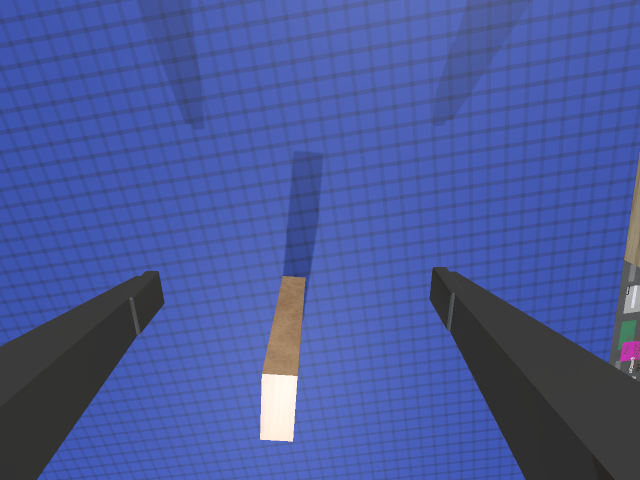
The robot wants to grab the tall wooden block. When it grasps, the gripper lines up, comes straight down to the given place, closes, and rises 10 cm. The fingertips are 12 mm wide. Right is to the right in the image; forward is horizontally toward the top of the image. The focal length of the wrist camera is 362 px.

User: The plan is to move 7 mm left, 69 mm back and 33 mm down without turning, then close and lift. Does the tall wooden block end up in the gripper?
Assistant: Yes

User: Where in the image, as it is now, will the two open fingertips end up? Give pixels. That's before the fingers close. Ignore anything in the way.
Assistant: [193, 372] and [386, 369]

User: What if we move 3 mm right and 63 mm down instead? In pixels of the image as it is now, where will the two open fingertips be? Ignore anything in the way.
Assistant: [214, 234] and [403, 231]

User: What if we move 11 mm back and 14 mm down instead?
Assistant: [178, 296] and [418, 292]

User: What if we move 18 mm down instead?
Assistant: [178, 268] and [418, 265]

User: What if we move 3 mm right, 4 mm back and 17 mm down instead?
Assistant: [187, 277] and [425, 274]
